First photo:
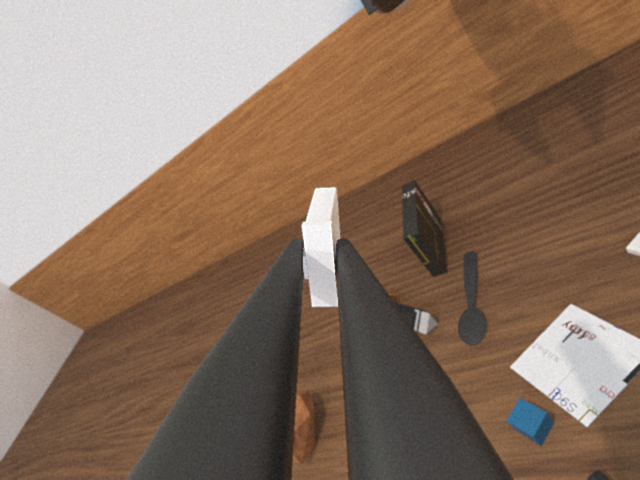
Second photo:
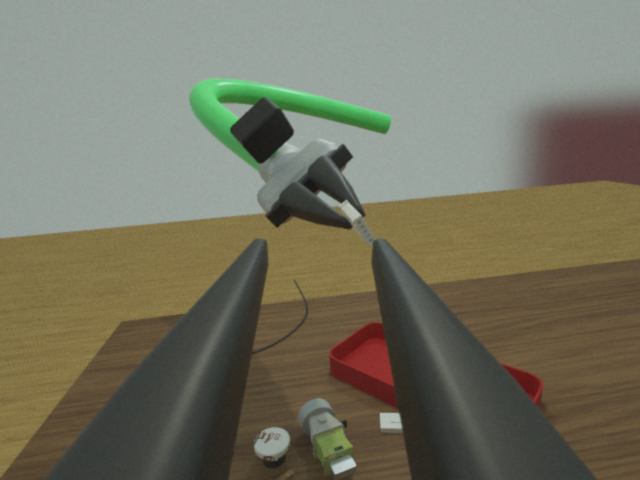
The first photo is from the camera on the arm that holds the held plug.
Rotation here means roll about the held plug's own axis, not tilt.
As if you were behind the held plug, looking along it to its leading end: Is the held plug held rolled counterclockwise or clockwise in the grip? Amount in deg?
Counterclockwise, 5.1°
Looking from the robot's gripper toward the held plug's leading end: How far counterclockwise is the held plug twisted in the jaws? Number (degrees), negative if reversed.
5.1
